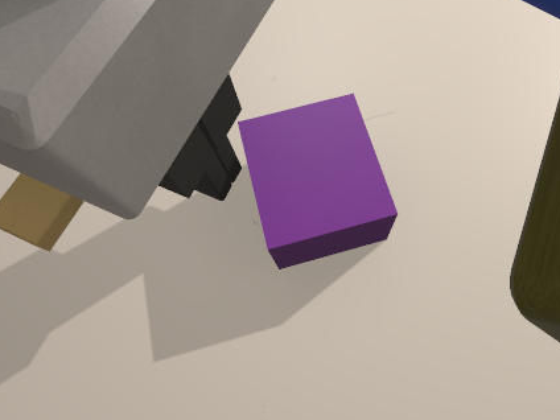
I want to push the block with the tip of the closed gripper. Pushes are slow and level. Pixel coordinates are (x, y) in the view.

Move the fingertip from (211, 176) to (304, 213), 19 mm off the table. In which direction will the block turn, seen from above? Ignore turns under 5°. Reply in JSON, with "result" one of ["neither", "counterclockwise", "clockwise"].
{"result": "counterclockwise"}
